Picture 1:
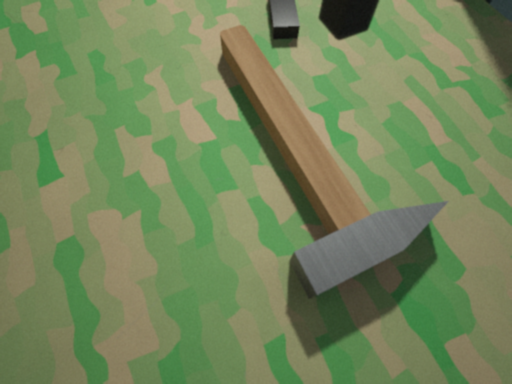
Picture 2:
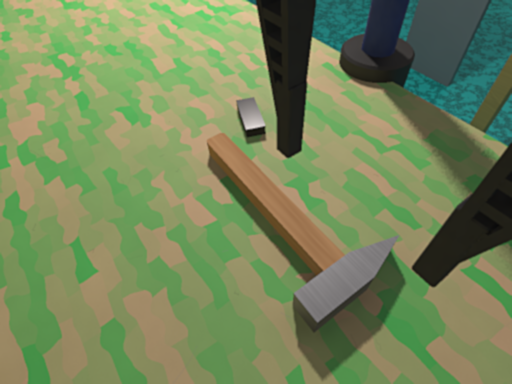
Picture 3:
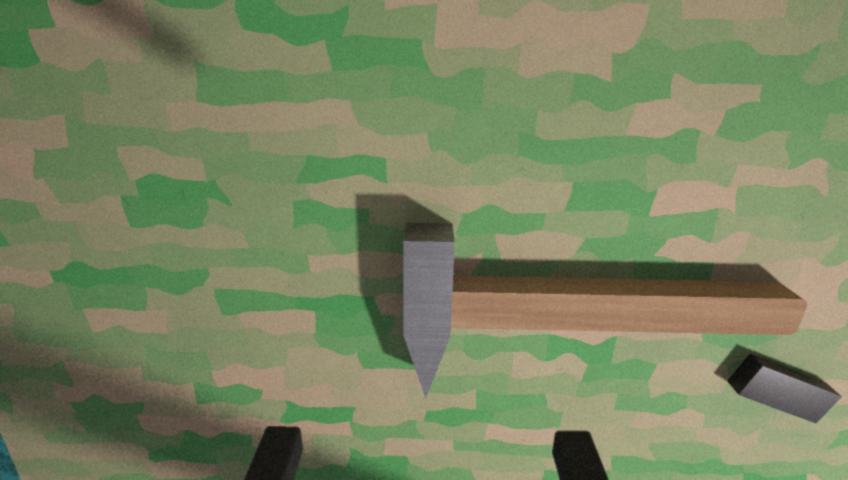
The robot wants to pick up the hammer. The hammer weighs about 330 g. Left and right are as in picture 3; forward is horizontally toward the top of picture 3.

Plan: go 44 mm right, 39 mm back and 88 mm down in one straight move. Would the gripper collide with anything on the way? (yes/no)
no
